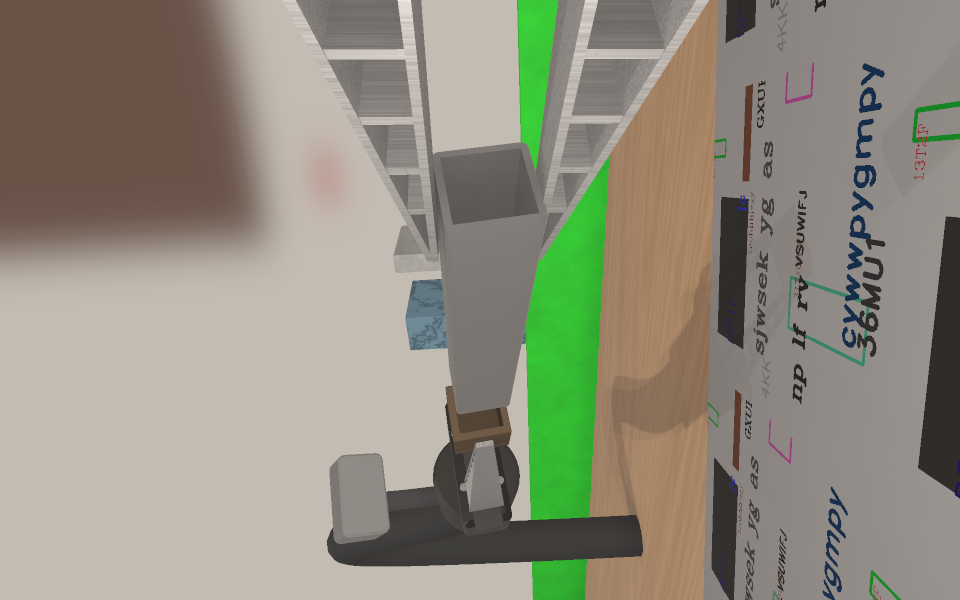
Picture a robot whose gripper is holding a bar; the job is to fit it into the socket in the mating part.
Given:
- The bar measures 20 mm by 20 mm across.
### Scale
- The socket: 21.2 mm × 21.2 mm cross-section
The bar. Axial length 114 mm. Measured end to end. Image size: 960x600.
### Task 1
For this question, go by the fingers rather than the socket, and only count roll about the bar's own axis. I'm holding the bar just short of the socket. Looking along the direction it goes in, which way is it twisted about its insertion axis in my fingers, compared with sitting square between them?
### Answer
Counterclockwise

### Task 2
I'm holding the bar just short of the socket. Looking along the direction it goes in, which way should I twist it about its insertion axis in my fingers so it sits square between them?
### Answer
Clockwise

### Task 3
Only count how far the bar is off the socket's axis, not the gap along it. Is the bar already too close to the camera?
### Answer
Yes

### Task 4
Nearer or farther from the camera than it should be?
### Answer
nearer

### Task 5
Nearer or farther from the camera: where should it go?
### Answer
farther
